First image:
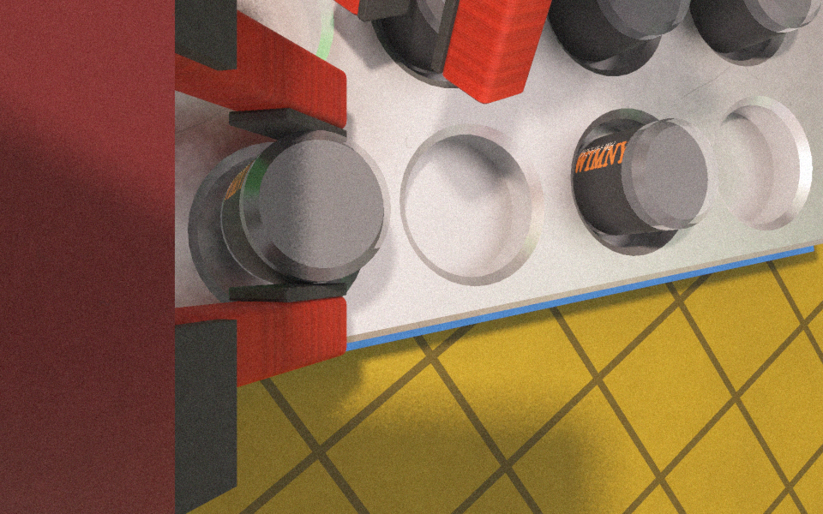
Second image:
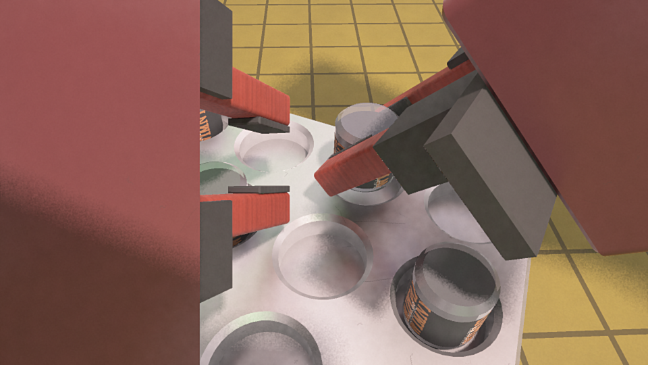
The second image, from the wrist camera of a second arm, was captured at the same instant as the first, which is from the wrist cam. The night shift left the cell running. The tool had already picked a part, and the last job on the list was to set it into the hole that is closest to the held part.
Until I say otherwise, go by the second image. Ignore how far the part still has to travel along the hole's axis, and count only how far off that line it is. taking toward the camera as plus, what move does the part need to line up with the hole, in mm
-1.8 mm

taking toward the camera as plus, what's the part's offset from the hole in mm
+1.8 mm

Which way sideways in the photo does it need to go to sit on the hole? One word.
right

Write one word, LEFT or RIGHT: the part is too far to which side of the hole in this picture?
LEFT

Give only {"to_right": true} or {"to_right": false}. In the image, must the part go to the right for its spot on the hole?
{"to_right": true}

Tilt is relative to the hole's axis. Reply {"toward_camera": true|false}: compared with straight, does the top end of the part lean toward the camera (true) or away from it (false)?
{"toward_camera": true}

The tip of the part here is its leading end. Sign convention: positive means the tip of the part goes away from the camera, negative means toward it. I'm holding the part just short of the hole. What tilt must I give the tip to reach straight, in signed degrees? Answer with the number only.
-2
